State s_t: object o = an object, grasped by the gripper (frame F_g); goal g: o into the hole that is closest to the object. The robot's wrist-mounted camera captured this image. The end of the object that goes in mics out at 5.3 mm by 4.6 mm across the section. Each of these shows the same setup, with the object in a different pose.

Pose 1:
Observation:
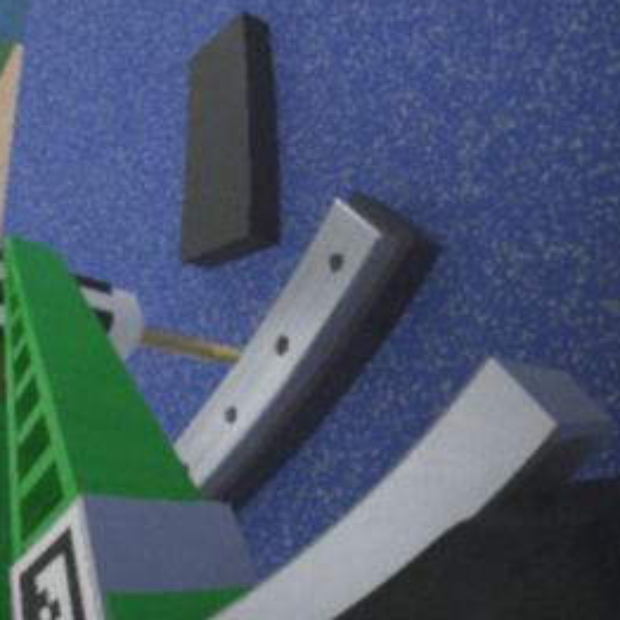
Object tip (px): (235, 356)

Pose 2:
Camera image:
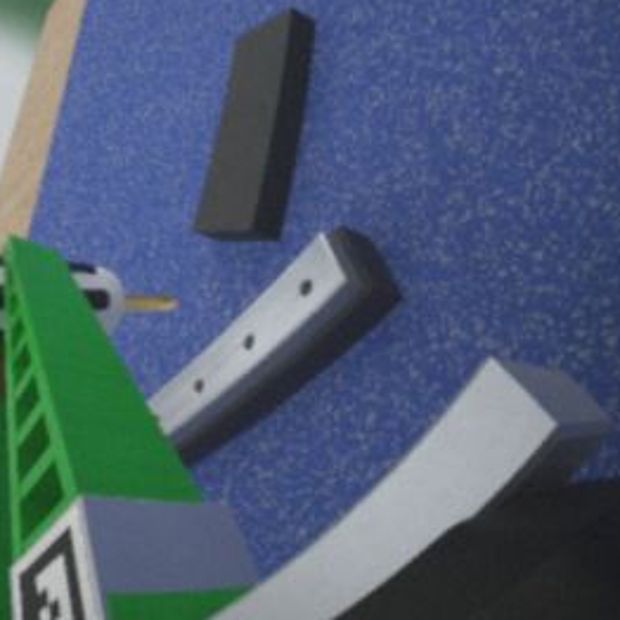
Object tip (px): (170, 301)

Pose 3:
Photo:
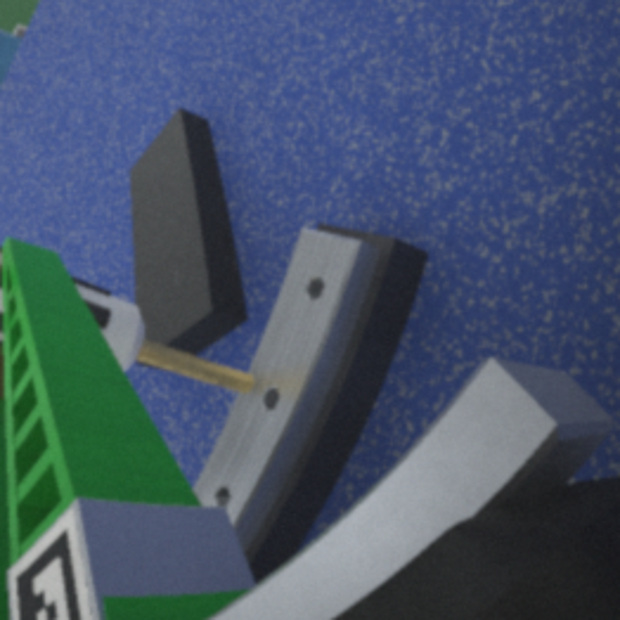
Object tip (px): (249, 384)

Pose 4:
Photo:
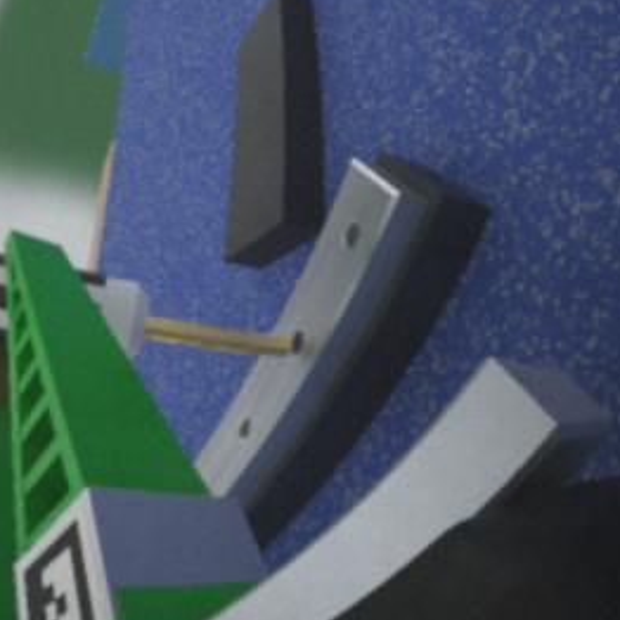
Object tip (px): (286, 347)
